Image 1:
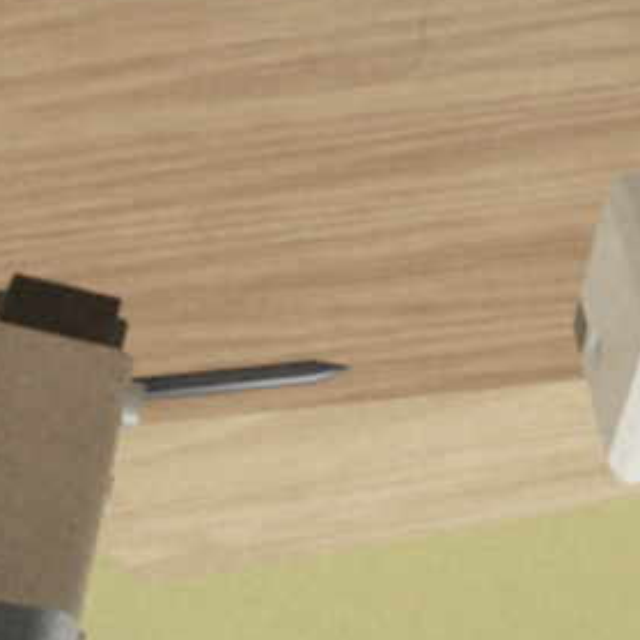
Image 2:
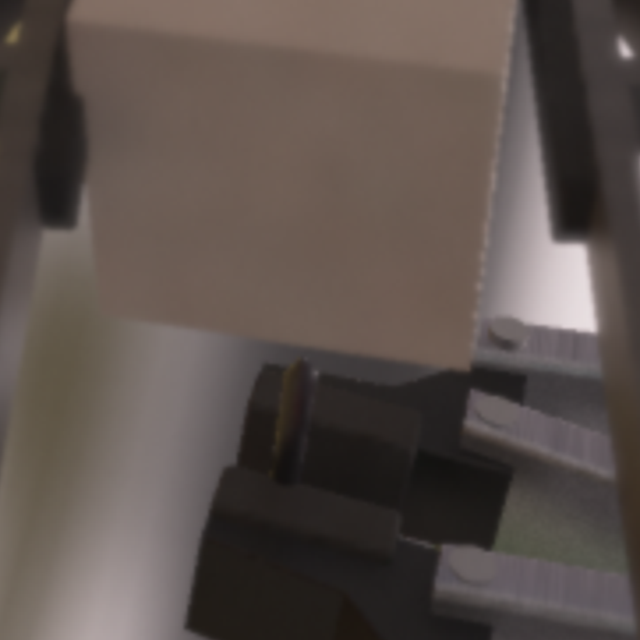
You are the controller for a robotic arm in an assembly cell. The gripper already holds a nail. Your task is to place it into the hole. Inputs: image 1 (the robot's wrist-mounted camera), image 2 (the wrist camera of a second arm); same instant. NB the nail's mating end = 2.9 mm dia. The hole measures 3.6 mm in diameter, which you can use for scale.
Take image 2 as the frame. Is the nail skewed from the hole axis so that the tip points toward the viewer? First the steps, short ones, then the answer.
Tip at [303, 357]
30 mm back along its center line: [285, 477]
If it were straight, that would be at [302, 544]
The difference has a component of 62.0 px away from the viewer
At about 9.08 px/mm, that's 62.0 / 9.08 = 6.8 mm
Its back end leans asin(6.8 / 30) = 13° that way, so its tip points toward the viewer
Answer: Yes

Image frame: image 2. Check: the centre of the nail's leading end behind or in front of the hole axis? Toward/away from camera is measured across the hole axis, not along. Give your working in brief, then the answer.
Image 2: tip at [303, 357], hole at [308, 145]
Image 1: tip at [351, 367], hole at [595, 349]
Let g be the gap along the axis, d the offset away from image 2's camera, and s the offset to the right in image 2
s ≈ -0.3 mm
In image 2 it looks 18.1 mm out along the axis: 0.68 g - 0.73 d = 18.1
In image 1 it looks 28.6 mm out along the axis: 0.96 g + 0.23 d - 0.13 s = 28.6
Solving: g = 29.2 mm, d = 2.4 mm
Answer: Behind

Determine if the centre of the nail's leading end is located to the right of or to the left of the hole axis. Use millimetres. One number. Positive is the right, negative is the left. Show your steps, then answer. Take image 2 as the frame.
Tip at [303, 357], hole at [308, 145]
Gap along the axis ≈ 29.0 mm
Pushed straight in, it lands at [305, 121]
Its miss has a component of 3.6 px to the left
Scale that way ≈ 13.59 px/mm
Offset = 3.6 / 13.59 = 0.3 mm
Answer: -0.3

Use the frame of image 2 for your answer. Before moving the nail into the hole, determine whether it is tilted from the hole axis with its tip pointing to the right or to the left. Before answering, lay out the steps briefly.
Tip at [303, 357]
30 mm back along its center line: [285, 477]
If it were straight, that would be at [302, 544]
The difference has a component of 17.8 px to the left
At about 10.19 px/mm, that's 17.8 / 10.19 = 1.7 mm
Its back end leans asin(1.7 / 30) = 3° that way, so its tip points to the right
Answer: Right

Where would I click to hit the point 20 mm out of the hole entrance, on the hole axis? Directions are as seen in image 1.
[429, 356]

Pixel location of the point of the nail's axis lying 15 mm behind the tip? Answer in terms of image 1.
[225, 380]

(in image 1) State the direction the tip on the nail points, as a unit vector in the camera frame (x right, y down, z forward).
[0.99, -0.11, -0.06]

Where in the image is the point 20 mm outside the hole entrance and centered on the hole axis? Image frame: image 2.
[307, 314]

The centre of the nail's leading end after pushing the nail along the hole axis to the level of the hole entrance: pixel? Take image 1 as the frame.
[590, 357]
